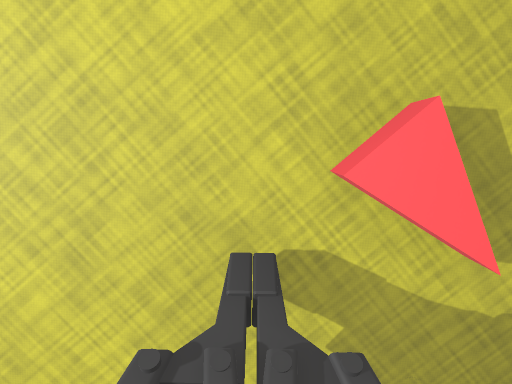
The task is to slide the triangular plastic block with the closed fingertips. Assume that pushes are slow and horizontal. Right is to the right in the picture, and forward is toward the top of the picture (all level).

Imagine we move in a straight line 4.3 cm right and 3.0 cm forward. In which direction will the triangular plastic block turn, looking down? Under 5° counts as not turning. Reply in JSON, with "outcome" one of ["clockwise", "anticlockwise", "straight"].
{"outcome": "clockwise"}

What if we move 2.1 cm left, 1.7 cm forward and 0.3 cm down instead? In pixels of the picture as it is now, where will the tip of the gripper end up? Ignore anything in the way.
(186, 215)
